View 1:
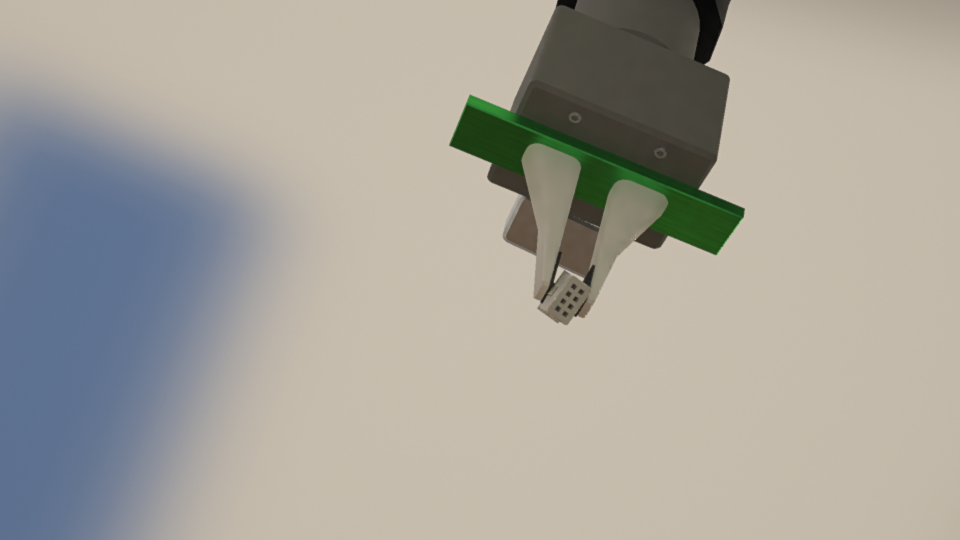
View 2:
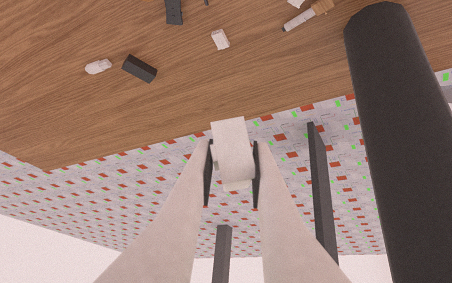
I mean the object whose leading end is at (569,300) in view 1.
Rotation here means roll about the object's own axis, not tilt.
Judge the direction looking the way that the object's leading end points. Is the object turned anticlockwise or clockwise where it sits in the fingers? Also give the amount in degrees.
Anticlockwise, 14°

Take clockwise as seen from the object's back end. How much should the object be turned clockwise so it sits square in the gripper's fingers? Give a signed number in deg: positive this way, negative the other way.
14

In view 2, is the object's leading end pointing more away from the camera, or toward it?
Away
